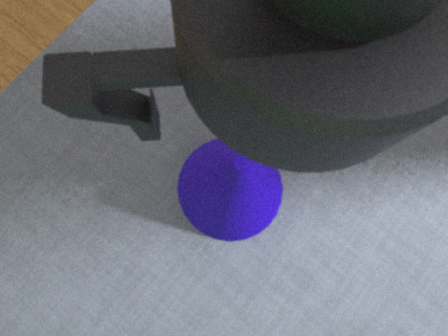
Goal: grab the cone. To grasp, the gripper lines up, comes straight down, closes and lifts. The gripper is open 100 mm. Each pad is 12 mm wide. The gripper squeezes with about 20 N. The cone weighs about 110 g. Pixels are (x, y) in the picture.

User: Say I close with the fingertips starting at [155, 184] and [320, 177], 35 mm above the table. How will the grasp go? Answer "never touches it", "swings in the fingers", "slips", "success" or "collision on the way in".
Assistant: success
